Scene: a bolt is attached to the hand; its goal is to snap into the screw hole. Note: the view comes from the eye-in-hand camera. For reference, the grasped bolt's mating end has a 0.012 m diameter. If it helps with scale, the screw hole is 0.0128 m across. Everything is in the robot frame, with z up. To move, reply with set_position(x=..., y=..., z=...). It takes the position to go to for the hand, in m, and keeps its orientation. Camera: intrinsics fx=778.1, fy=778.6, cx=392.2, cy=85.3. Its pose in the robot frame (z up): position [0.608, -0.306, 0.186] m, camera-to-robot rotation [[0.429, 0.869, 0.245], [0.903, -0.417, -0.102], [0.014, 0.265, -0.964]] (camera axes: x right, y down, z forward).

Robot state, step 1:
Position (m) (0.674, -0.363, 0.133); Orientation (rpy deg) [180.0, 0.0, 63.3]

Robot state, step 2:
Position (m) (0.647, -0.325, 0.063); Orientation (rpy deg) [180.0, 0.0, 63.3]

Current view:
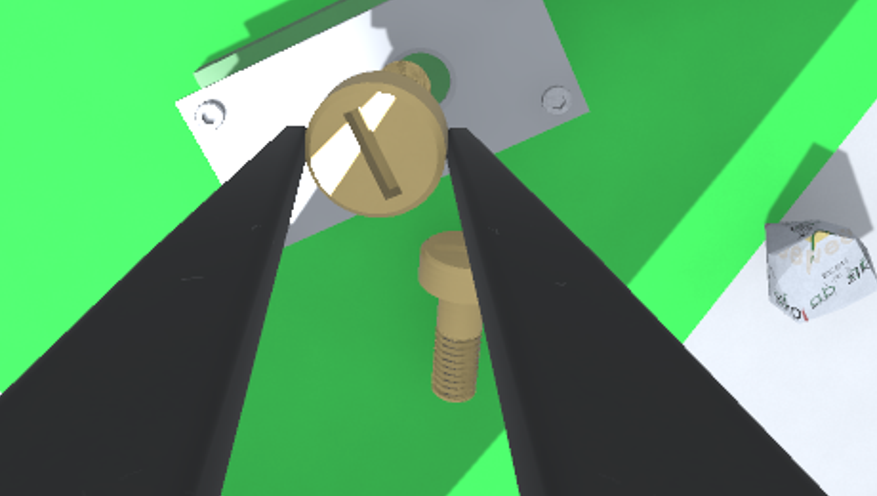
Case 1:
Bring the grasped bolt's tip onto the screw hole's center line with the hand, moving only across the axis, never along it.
set_position(x=0.648, y=-0.322, z=0.063)
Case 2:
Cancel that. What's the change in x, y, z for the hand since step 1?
(-0.027, 0.038, -0.070)
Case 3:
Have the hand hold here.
set_position(x=0.647, y=-0.325, z=0.063)
